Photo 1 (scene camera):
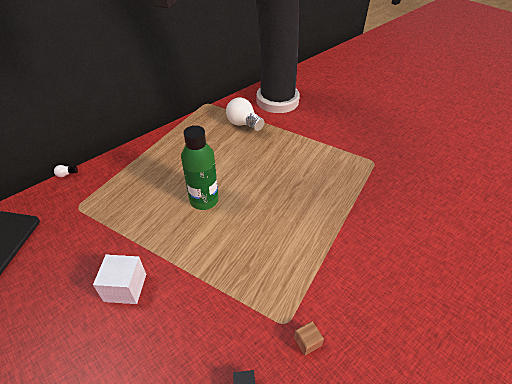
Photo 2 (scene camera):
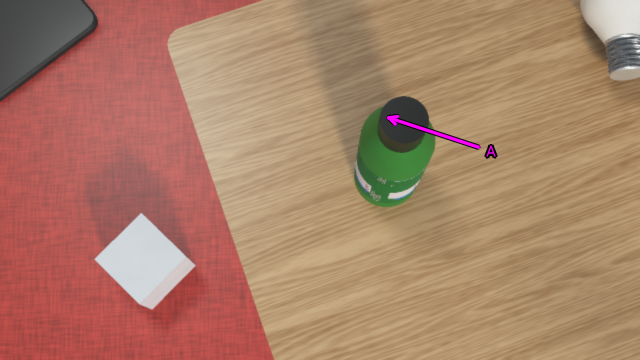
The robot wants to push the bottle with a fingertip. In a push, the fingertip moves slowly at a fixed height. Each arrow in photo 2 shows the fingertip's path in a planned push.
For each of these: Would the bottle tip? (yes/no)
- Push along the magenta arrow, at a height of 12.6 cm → yes
